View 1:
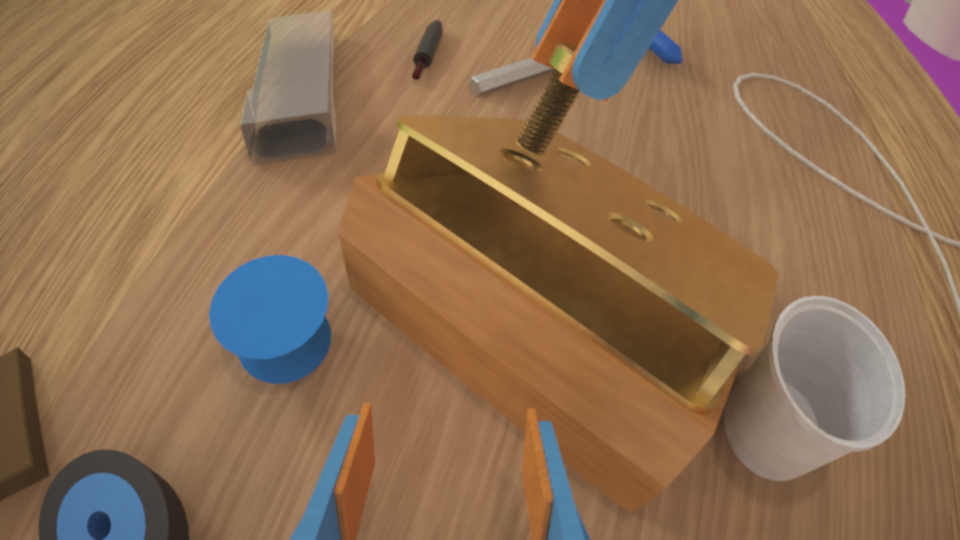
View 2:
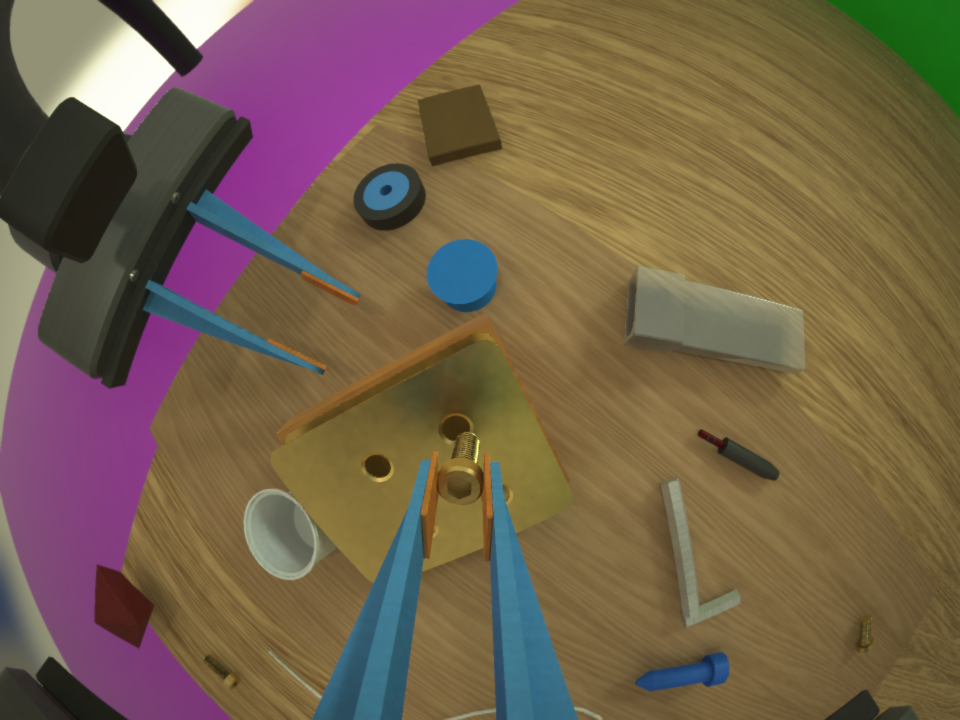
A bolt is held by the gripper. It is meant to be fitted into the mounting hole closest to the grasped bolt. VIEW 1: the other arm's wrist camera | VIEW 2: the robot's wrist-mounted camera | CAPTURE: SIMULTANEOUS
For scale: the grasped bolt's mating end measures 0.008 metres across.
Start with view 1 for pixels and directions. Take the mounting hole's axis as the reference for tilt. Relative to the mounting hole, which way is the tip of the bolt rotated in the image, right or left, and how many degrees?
Left, 4.8 degrees
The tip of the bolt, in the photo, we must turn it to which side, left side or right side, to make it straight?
right
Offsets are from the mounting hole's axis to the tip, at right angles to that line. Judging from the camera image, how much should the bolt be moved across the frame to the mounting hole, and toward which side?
1 mm toward the left
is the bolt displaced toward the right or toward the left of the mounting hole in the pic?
toward the right
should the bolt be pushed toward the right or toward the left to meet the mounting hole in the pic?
toward the left
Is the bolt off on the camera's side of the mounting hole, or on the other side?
the other side
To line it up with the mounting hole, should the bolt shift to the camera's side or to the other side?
the camera's side
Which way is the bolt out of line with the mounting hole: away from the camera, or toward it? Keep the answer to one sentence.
It is out of line away from the camera.
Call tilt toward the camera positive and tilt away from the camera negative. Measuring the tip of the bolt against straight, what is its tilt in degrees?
-6.8°
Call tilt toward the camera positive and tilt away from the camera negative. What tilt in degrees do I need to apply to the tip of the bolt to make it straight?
+6.8°
